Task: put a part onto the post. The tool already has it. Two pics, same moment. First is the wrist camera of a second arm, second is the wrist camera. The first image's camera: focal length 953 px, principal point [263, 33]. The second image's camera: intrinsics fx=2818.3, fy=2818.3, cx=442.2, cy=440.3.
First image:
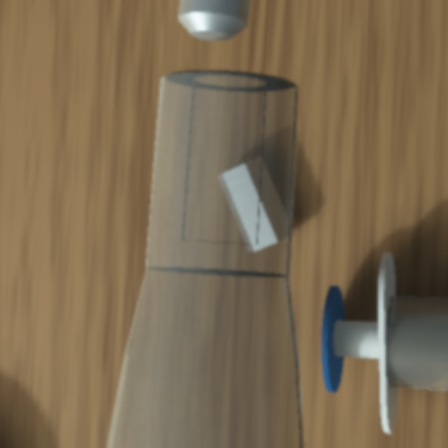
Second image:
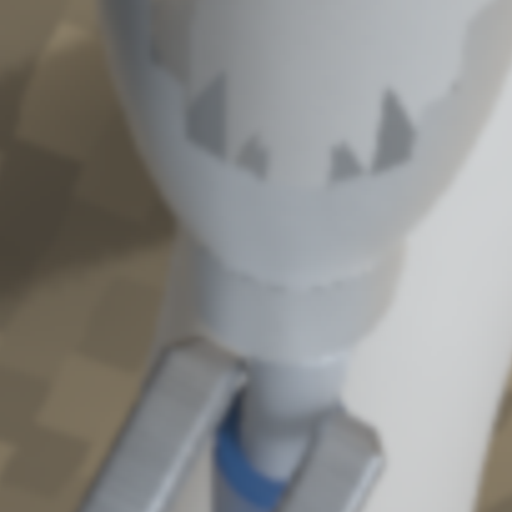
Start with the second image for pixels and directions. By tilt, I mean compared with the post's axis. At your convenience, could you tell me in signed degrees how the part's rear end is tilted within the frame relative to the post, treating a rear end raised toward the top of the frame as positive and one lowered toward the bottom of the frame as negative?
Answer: +2.4°
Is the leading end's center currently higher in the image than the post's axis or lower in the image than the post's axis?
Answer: Higher
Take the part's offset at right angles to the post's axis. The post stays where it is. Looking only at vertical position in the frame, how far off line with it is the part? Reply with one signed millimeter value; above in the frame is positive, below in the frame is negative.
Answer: +2.5 mm
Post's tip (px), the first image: [211, 35]
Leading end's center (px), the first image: [230, 81]
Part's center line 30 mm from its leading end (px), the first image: [211, 373]
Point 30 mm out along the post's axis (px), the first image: [181, 326]
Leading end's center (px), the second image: [291, 255]
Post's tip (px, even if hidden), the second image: [308, 306]
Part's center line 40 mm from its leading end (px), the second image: [306, 58]
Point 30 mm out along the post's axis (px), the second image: [328, 202]
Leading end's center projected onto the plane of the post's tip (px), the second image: [289, 270]
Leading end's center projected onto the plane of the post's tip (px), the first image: [233, 41]
